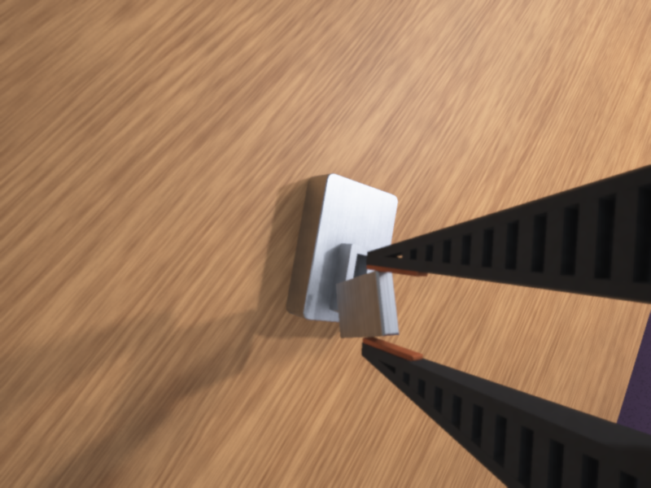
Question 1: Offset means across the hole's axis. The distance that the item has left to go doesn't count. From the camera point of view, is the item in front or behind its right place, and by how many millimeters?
In front, 8.1 mm
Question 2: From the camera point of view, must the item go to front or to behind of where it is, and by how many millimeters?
To behind, 8.1 mm
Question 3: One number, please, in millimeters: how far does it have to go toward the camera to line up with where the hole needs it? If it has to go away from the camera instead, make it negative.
-8.1 mm
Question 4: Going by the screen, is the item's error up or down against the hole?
The error is down on the screen.
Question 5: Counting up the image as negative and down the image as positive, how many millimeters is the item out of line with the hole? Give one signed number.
+13.8 mm
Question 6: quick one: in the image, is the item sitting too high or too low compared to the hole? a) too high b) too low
b
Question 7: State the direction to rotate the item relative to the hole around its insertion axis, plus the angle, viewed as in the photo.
clockwise, 8°
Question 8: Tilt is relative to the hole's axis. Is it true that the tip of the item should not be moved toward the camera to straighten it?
No
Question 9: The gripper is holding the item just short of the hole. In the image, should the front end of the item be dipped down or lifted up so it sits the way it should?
up
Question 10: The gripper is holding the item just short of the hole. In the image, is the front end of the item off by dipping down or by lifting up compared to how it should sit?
down
